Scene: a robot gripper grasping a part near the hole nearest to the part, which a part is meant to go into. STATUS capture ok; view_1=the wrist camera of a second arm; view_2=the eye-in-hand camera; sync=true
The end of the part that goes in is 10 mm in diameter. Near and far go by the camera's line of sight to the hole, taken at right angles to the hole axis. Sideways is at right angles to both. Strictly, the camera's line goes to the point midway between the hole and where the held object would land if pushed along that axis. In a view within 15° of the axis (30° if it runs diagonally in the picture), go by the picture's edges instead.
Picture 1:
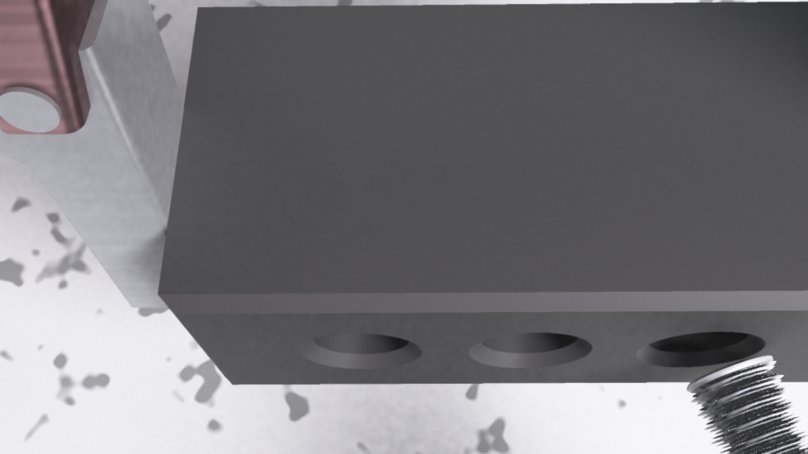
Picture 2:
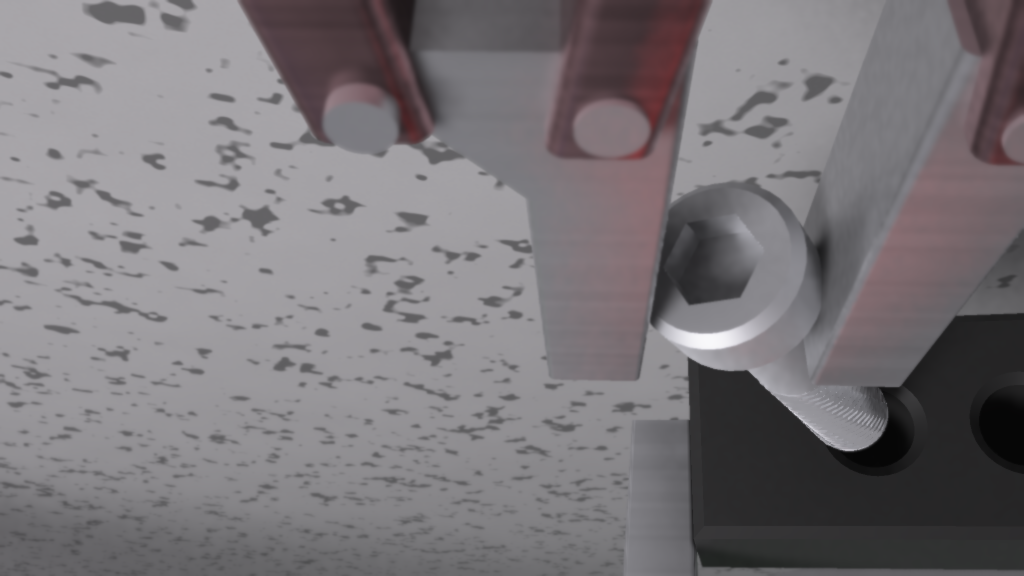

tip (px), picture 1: [727, 370]
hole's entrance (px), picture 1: [699, 350]
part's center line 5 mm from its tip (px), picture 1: [748, 414]
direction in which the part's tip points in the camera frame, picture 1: [-0.30, -0.86, 0.40]
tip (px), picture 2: [850, 414]
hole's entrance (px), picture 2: [873, 425]
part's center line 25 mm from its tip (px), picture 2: [801, 360]
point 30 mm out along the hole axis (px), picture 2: [908, 356]
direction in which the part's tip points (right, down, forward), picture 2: [0.48, 0.34, 0.81]
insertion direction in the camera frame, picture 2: [0.20, 0.36, 0.91]
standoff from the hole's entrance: 2.0 mm
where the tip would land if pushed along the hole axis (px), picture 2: [848, 418]
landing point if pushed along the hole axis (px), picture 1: [724, 353]
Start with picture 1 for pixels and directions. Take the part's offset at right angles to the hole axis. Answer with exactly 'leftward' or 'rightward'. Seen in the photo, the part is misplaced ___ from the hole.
rightward
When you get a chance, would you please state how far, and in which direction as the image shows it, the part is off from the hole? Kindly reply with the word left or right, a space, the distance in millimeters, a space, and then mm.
right 2.5 mm
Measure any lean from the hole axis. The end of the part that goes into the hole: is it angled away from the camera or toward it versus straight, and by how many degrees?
Toward the camera, 7°
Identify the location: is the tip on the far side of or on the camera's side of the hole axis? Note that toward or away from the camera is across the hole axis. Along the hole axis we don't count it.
far side
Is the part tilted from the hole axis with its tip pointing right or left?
left
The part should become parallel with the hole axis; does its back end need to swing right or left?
left
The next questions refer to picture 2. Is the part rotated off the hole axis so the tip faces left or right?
right
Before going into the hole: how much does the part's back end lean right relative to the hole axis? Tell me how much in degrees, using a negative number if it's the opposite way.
-15
